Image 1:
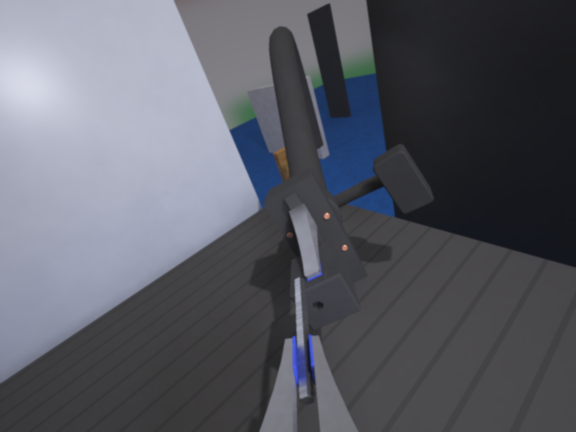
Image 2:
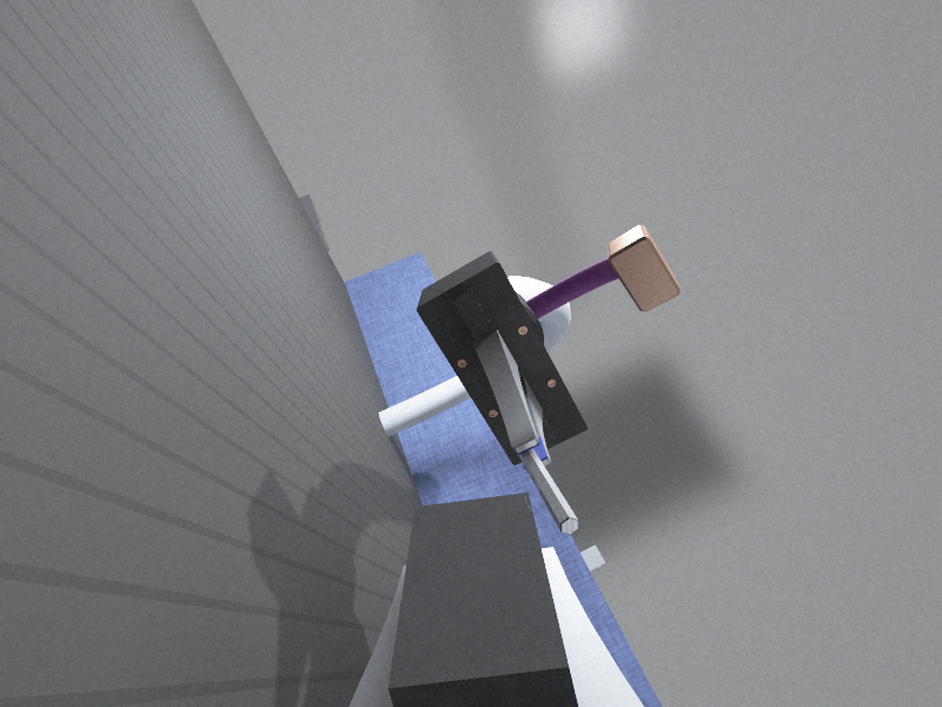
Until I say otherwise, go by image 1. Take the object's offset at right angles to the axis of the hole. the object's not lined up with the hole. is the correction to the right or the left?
to the right

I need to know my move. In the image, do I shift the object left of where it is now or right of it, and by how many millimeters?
Right of it, 9.4 mm

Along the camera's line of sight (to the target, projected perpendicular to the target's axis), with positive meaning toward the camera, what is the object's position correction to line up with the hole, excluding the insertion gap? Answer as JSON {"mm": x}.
{"mm": -22.2}

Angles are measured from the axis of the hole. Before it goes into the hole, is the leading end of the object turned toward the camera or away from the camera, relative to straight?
toward

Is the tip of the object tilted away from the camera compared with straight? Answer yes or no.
no

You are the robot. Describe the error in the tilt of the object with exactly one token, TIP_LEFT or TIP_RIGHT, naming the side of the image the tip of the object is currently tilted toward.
TIP_LEFT

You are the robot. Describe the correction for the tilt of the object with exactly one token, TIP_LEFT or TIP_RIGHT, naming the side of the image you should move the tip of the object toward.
TIP_RIGHT
